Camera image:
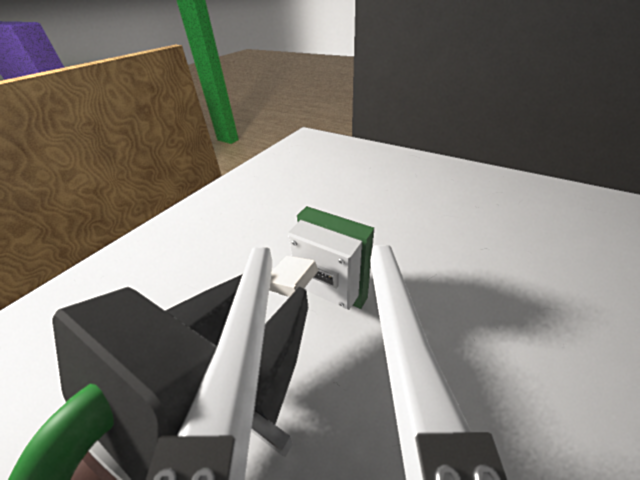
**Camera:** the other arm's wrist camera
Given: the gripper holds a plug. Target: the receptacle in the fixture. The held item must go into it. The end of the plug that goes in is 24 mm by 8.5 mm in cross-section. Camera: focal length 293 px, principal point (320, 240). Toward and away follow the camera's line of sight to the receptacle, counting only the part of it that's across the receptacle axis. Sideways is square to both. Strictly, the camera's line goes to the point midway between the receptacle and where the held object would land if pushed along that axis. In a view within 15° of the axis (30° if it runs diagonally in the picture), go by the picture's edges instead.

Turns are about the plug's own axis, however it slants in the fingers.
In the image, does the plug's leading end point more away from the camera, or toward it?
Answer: Away
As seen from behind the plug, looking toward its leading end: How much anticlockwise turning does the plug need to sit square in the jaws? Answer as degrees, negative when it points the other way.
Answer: -16
